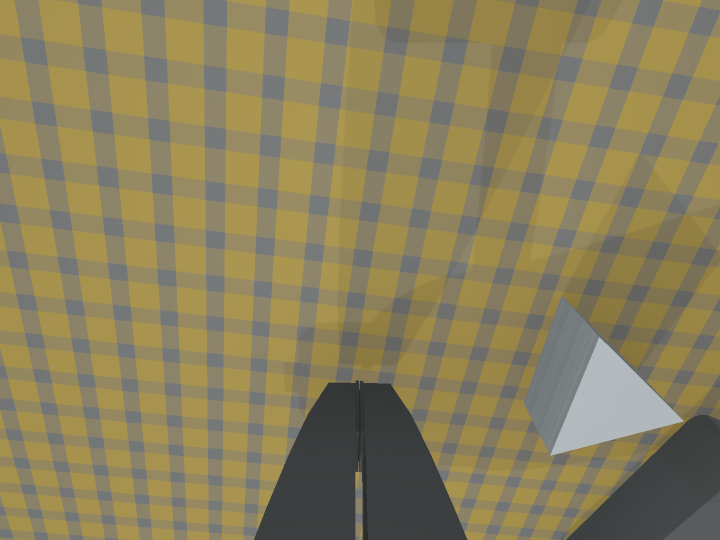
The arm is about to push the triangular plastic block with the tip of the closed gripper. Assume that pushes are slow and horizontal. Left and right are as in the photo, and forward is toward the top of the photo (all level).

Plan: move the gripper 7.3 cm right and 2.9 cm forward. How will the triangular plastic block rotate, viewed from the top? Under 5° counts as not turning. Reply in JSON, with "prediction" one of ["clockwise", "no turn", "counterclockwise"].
{"prediction": "clockwise"}

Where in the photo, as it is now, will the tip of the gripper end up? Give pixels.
[609, 321]

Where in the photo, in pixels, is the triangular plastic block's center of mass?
[590, 381]
